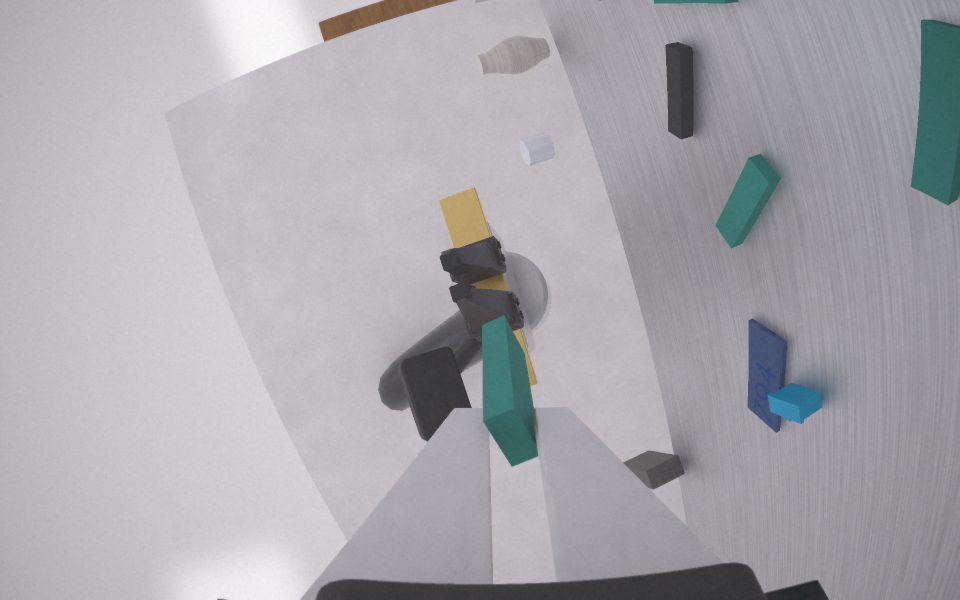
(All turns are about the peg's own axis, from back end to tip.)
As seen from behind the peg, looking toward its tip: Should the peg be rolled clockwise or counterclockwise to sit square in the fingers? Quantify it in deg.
clockwise, 27°

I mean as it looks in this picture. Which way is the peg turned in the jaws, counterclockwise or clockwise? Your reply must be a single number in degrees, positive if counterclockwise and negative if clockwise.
27

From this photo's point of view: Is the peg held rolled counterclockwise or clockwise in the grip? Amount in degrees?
counterclockwise, 27°

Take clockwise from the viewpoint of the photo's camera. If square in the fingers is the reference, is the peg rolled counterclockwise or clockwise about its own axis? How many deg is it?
counterclockwise, 27°
